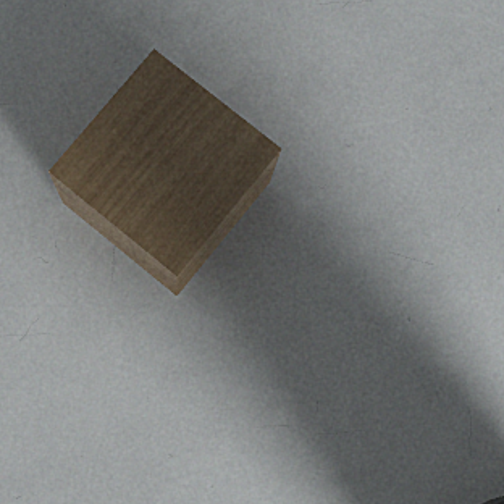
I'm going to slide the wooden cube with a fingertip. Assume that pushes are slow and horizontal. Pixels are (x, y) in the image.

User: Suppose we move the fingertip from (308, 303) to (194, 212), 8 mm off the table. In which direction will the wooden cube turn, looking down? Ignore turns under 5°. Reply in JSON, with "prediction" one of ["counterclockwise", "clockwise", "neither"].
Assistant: {"prediction": "neither"}
